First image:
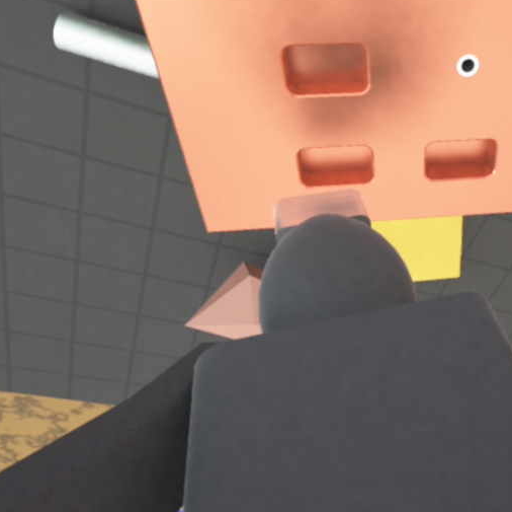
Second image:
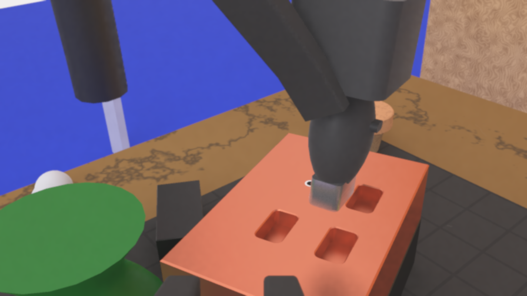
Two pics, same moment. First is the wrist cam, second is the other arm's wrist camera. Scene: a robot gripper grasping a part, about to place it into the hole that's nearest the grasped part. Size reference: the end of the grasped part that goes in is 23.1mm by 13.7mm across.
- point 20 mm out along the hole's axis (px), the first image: [335, 202]
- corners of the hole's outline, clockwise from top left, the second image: [332, 225], [359, 234], [342, 264], [313, 255]
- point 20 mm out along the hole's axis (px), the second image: [338, 209]
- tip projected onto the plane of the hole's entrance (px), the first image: [323, 161]
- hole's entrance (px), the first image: [336, 167]
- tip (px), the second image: [331, 198]
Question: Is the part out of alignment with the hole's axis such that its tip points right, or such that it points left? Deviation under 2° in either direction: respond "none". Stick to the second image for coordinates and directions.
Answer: left
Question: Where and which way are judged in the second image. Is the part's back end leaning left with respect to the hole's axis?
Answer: no
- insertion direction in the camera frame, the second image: [0.03, 0.86, 0.51]
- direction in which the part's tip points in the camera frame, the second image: [-0.08, 0.91, 0.40]
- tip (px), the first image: [319, 213]
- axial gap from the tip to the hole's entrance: 28.3 mm
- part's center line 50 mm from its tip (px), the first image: [353, 368]
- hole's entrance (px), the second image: [336, 244]
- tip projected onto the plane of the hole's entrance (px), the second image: [328, 247]
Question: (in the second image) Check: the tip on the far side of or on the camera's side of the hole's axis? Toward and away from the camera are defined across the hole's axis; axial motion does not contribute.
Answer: camera's side
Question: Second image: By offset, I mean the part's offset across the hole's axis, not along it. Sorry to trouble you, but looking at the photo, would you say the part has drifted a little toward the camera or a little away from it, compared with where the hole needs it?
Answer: toward
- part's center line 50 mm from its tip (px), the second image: [348, 86]
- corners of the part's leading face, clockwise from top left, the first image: [273, 199], [358, 187], [361, 225], [281, 238]
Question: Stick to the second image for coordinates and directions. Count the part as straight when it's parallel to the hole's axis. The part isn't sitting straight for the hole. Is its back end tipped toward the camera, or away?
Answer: Away
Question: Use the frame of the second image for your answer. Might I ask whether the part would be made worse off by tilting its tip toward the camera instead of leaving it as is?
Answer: Yes
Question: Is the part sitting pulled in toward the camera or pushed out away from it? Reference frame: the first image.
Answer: Pulled in toward the camera, 1.9 mm.
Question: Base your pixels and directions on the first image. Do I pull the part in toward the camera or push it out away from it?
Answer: Push it out away from the camera, 1.9 mm.
